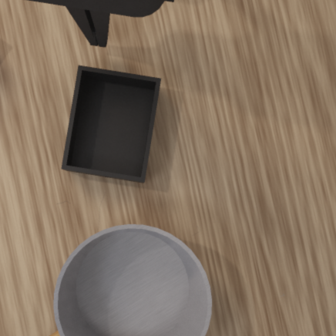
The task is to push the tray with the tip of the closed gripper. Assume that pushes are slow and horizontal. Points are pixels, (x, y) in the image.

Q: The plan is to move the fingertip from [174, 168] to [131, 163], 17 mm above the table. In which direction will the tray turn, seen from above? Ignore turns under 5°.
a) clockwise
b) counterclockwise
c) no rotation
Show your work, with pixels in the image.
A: In the image, it goes mostly left.
The center of mass is at [112, 126].
The push's line passes below the center of mass.
Pushing left, below the center of mass, turns it clockwise.
Answer: a
